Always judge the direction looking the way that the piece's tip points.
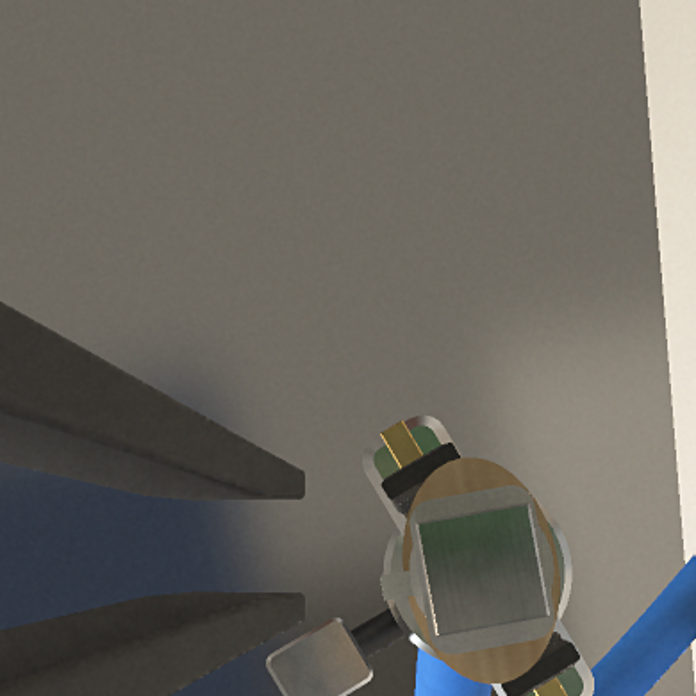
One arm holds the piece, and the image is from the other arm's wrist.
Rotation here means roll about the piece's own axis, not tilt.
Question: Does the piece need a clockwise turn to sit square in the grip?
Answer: Yes
